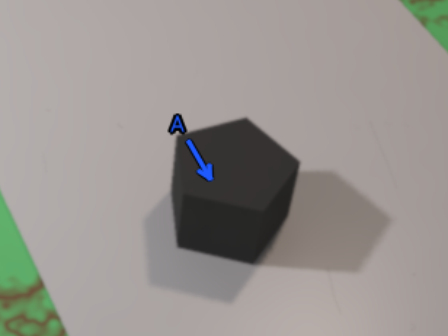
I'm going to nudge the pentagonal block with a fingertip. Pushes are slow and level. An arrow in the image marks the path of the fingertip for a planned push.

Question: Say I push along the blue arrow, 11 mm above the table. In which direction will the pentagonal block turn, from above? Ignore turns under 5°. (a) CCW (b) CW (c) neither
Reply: c
